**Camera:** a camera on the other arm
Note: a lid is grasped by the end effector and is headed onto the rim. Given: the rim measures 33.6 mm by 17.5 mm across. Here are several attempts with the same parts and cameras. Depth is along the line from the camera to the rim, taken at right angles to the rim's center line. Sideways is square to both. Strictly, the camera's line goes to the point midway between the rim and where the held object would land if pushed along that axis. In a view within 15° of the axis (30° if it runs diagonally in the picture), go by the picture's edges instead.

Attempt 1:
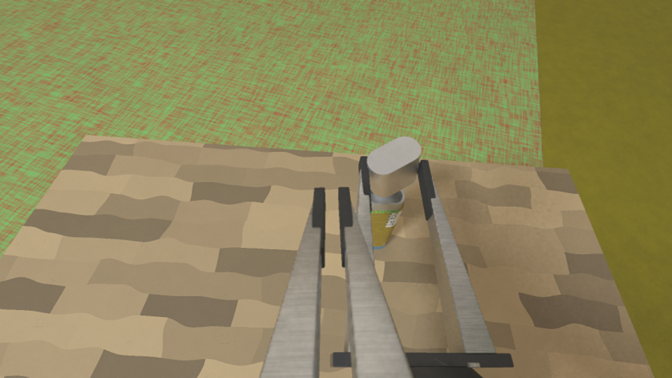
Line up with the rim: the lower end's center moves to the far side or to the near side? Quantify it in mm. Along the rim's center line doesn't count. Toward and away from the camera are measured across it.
Near side, 1.7 mm
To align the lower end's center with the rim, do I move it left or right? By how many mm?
Left, 2.6 mm
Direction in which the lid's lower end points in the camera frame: [0.15, 0.48, 0.86]
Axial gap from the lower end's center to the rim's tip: 22.1 mm

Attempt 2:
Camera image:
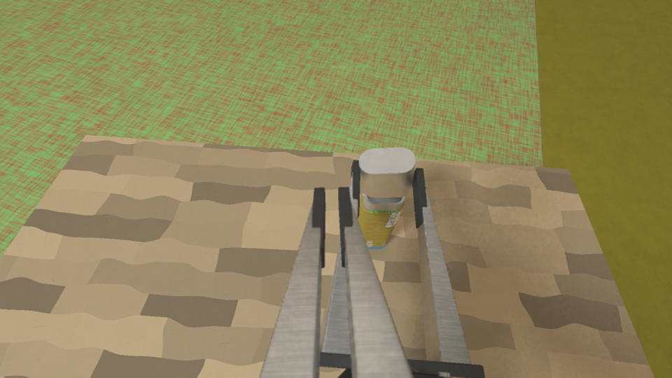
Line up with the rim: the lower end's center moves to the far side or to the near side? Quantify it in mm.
Far side, 2.6 mm
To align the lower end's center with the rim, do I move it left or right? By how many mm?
Right, 0.2 mm
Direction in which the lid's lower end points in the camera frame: [0.16, 0.52, 0.84]
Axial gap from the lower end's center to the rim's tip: 18.2 mm

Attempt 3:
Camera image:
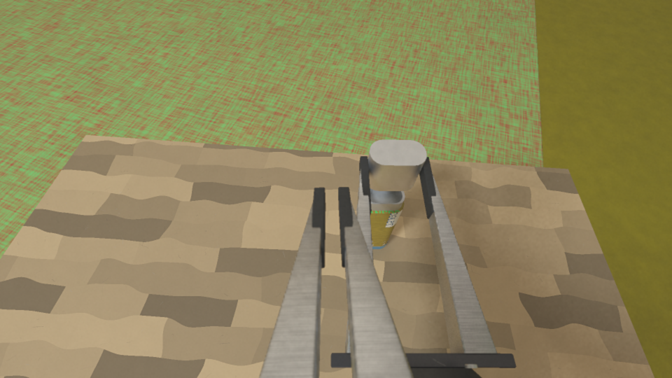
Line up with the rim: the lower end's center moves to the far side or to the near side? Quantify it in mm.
0.0 mm
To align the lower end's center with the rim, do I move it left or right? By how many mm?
0.0 mm
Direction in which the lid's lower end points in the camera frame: [-0.02, 0.52, 0.86]
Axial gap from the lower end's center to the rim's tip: 23.9 mm

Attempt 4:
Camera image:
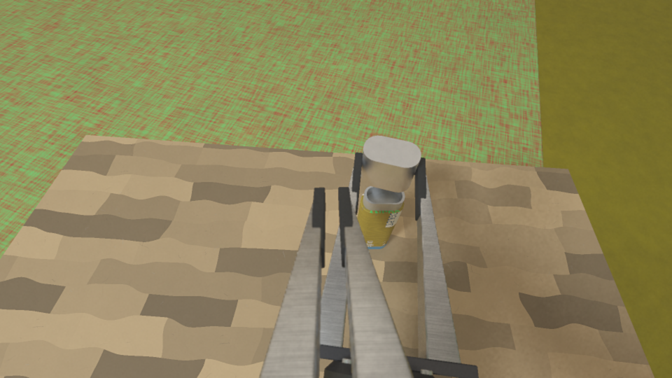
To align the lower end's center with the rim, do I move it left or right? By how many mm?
Right, 3.1 mm
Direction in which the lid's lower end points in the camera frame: [0.03, 0.49, 0.87]
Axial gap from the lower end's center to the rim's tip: 26.3 mm
